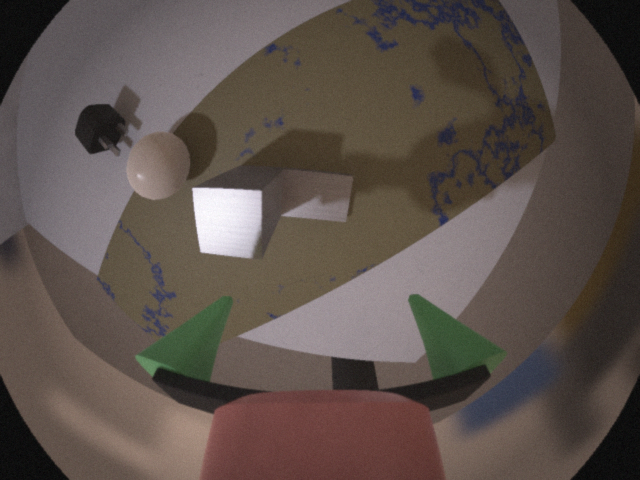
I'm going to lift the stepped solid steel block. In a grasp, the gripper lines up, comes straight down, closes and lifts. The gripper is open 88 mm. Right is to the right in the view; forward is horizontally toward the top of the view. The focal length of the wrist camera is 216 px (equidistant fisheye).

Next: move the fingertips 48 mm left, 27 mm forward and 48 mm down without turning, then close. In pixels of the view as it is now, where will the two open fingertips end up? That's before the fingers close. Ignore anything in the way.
[186, 216] and [313, 211]

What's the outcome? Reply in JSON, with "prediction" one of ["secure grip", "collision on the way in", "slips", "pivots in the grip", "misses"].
{"prediction": "secure grip"}
